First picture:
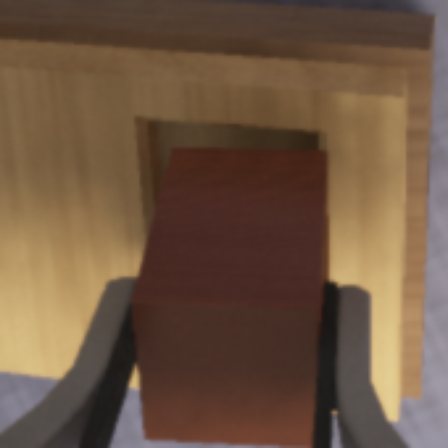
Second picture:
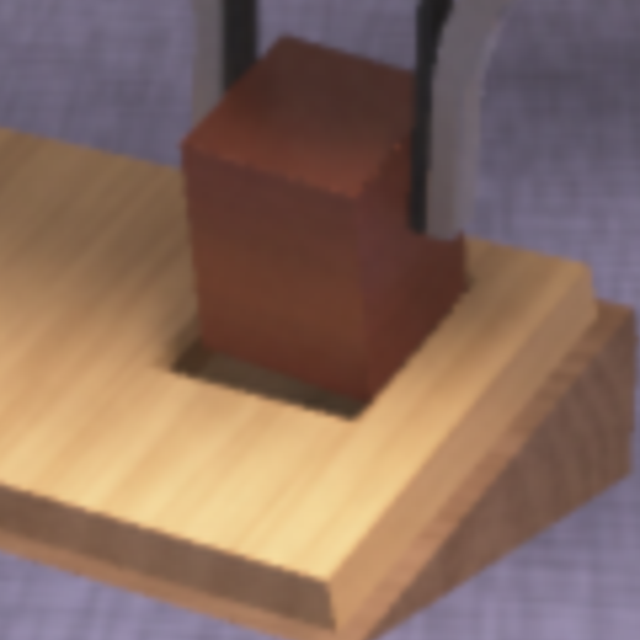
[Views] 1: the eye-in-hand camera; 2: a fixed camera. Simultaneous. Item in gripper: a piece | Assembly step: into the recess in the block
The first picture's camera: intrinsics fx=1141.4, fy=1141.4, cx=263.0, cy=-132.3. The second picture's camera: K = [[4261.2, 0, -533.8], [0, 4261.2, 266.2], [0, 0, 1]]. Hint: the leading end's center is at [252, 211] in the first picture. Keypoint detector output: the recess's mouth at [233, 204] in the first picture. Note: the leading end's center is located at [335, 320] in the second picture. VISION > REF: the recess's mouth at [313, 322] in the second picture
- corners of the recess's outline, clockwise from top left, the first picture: [144, 124], [317, 139], [319, 282], [155, 265]
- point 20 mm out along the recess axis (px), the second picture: [284, 176]
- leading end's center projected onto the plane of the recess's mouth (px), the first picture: [254, 206]
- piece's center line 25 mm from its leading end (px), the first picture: [231, 351]
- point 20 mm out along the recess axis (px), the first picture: [198, 309]
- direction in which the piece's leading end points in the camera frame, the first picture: [0.09, -0.37, 0.93]
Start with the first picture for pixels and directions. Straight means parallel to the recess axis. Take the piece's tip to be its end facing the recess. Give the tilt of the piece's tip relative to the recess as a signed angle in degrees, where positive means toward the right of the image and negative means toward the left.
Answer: -5°
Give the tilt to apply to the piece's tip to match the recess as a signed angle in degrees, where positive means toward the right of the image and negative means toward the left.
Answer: +5°
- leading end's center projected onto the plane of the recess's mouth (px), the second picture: [336, 328]
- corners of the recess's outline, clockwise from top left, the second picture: [276, 237], [463, 282], [351, 412], [163, 362]
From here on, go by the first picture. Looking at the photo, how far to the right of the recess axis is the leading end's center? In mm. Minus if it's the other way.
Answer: 2.8
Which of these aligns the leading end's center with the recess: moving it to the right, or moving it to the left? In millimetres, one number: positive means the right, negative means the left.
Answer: -2.8
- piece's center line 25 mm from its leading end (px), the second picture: [319, 140]
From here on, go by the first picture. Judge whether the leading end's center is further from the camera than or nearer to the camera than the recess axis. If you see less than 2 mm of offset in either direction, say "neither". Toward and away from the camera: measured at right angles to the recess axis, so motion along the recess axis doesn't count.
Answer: neither
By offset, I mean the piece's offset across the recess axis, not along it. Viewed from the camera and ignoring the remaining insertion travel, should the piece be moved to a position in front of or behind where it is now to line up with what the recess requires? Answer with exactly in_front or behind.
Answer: behind
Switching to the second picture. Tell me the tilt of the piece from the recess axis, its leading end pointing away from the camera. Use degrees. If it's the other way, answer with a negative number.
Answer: 3
